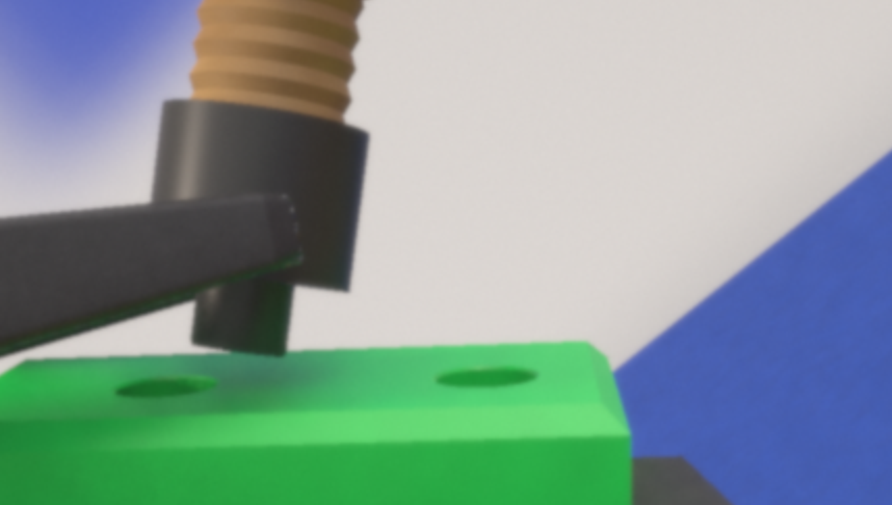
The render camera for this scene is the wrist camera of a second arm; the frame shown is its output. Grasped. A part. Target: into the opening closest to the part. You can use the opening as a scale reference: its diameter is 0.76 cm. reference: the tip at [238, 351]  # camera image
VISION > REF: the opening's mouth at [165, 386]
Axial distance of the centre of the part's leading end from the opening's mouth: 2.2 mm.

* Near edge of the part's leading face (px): [240, 353]
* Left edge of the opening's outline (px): [114, 390]
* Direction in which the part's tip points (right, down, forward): [-0.14, 0.99, 0.07]
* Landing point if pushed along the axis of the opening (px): [240, 379]
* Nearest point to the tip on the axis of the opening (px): [163, 357]
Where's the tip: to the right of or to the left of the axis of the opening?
Right
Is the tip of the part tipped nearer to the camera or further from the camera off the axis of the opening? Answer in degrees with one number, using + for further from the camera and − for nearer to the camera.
-8
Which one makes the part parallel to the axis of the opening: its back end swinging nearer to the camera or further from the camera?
Nearer
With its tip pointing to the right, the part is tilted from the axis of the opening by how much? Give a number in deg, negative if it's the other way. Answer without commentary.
-12
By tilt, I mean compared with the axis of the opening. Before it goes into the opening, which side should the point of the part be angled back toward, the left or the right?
It should be angled back toward the right.
